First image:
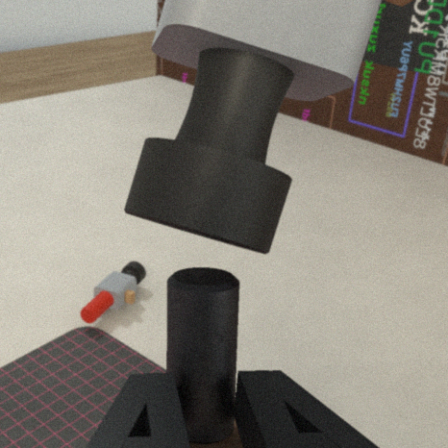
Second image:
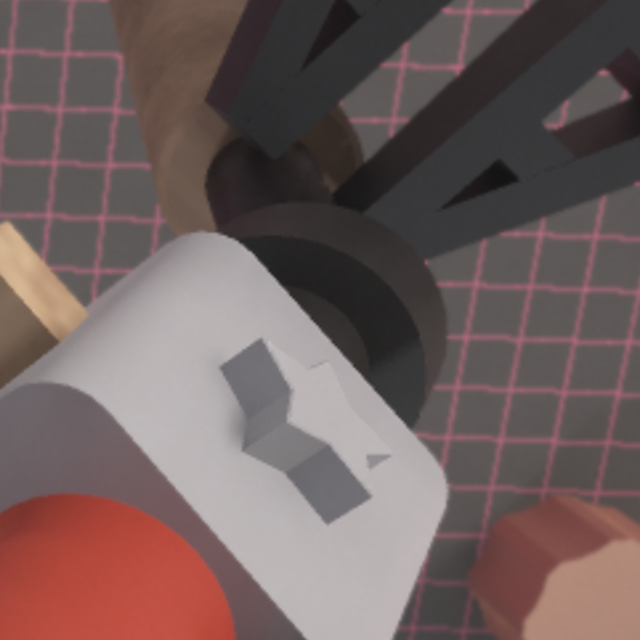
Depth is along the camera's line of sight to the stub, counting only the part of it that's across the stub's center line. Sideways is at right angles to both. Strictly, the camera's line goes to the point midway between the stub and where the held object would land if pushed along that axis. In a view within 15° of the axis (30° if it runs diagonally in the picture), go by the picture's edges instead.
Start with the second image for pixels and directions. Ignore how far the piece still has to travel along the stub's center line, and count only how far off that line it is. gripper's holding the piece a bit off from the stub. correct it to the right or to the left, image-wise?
to the right

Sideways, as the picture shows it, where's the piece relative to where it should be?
Too far left

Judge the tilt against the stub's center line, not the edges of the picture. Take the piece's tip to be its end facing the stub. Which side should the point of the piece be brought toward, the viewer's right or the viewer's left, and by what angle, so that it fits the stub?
The viewer's left, 17°

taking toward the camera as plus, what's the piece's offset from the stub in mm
-1 mm

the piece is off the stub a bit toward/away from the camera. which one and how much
away, 1 mm

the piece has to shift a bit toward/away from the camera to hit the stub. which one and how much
toward, 1 mm

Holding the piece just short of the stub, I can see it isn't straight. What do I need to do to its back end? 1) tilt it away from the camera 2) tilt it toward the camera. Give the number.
1

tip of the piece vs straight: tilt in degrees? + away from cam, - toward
+14°
